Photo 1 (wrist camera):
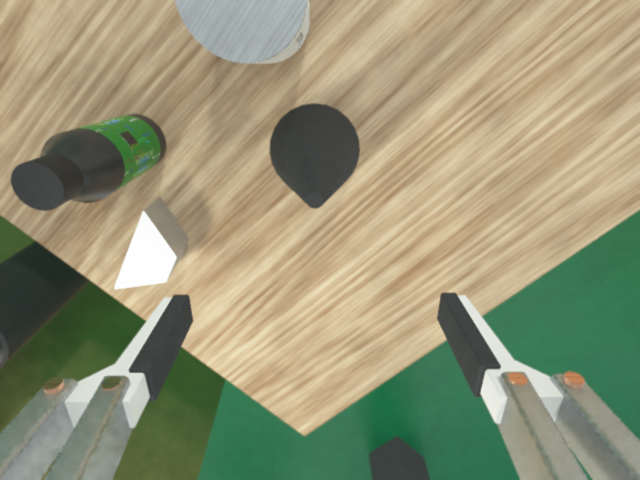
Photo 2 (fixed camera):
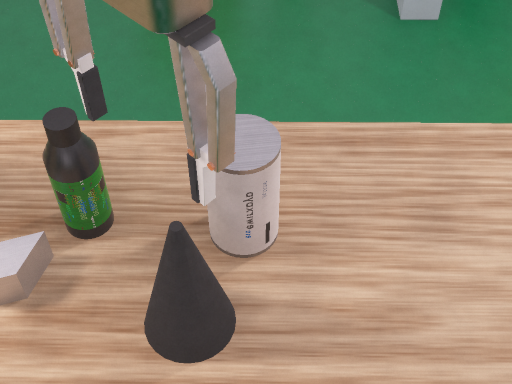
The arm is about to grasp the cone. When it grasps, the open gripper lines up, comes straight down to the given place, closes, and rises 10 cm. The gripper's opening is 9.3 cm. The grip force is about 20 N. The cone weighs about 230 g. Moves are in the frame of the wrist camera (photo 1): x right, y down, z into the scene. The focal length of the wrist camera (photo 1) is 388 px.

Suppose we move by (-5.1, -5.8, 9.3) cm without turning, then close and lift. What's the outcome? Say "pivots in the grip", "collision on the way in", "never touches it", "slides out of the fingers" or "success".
collision on the way in

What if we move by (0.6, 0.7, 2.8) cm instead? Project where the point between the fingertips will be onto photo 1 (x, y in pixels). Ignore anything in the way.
(329, 311)

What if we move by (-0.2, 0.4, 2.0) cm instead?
(312, 308)

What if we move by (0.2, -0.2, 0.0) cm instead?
(320, 303)

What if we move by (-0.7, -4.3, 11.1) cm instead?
(307, 213)

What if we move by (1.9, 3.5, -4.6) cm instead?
(387, 473)

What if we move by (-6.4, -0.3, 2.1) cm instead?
(167, 291)

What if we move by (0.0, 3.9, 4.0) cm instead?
(316, 374)

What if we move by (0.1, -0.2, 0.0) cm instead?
(316, 302)
